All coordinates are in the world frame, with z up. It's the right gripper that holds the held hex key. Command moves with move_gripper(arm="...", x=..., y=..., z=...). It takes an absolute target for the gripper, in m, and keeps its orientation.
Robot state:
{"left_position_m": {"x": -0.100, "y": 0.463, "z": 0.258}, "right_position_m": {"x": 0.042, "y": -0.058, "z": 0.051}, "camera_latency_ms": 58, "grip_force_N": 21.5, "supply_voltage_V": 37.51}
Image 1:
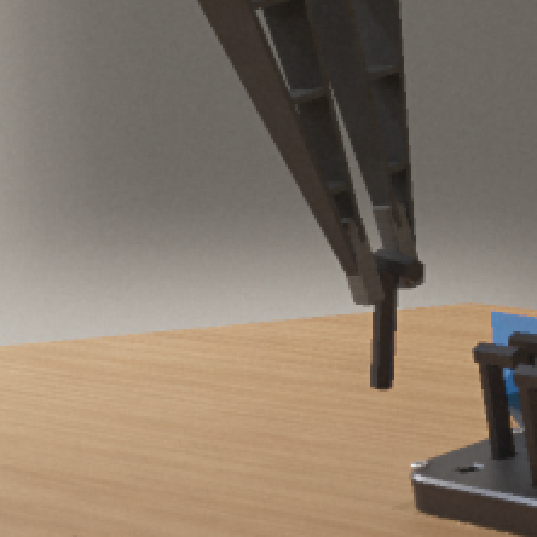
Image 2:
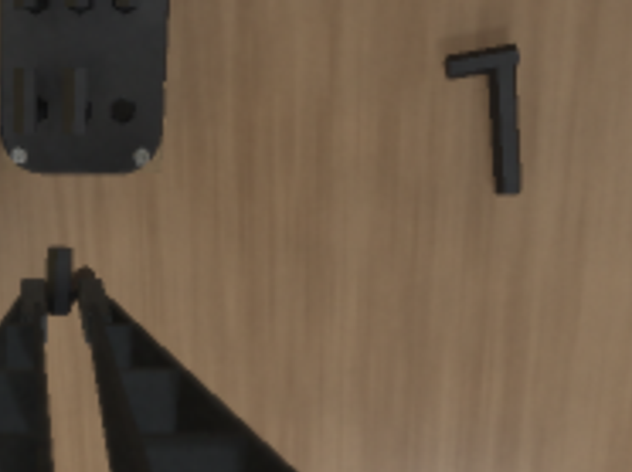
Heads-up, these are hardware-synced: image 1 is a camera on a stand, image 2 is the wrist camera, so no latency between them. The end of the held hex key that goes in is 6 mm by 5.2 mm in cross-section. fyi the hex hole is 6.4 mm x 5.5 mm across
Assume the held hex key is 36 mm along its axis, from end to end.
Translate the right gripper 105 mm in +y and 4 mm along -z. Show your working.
Now at {"x": 0.042, "y": -0.058, "z": 0.051}
Move by {"x": 0.000, "y": 0.105, "z": -0.004}
x: 0.042 + 0.000 = 0.042
y: -0.058 + 0.105 = 0.047
z: 0.051 - 0.004 = 0.047
Final answer: move_gripper(arm="right", x=0.042, y=0.047, z=0.047)
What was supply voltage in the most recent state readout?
37.51 V
